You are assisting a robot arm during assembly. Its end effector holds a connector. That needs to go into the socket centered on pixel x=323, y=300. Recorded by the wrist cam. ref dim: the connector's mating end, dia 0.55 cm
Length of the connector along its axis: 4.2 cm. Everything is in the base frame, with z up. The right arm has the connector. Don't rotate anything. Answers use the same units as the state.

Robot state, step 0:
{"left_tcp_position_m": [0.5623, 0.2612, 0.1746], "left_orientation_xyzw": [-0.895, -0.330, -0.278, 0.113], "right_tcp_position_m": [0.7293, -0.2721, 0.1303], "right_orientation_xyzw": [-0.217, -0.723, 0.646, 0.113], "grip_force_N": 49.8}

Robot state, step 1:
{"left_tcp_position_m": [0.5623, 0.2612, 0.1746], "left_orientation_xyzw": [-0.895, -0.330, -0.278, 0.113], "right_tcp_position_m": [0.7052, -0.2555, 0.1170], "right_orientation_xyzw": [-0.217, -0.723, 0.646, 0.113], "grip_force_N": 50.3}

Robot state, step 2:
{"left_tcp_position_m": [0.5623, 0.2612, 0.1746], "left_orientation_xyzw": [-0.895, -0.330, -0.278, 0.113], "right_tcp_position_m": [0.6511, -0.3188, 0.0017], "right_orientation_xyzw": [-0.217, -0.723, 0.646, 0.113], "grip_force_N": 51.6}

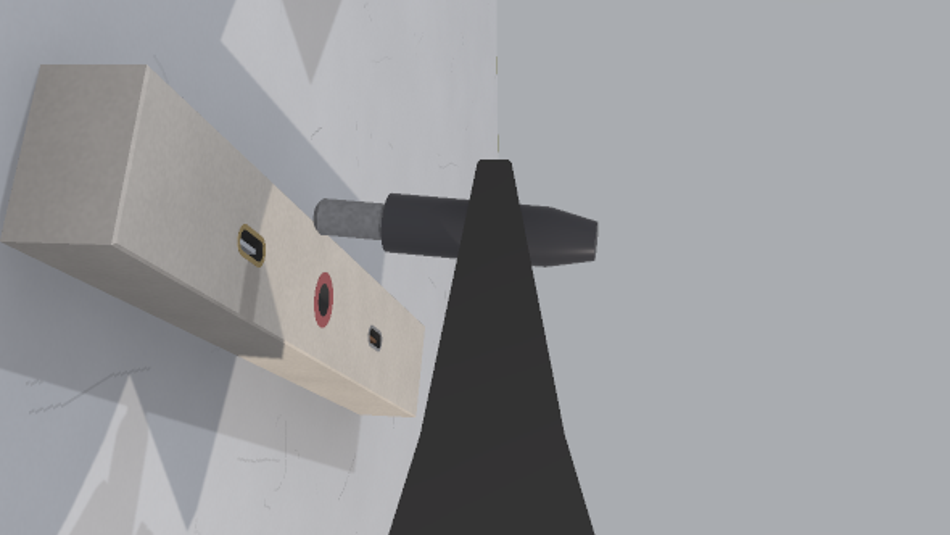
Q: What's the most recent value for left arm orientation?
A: [-0.895, -0.330, -0.278, 0.113]

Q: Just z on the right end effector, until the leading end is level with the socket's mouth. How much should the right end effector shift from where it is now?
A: [0.0000, 0.0000, -0.0087]
